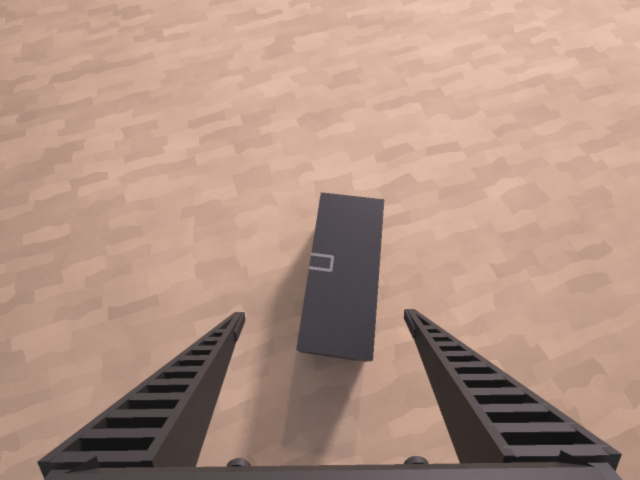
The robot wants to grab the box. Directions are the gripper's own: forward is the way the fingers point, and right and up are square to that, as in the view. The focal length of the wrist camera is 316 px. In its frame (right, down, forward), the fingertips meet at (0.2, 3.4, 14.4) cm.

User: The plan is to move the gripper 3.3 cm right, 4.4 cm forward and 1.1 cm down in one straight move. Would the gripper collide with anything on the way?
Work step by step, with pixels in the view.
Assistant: Path of the gripper's tip: (324, 315) to (378, 291)
Height above the table: 6.5 cm to 2.4 cm
After 4.3 cm, a finger hits the box at (303, 306).
Answer: Yes.
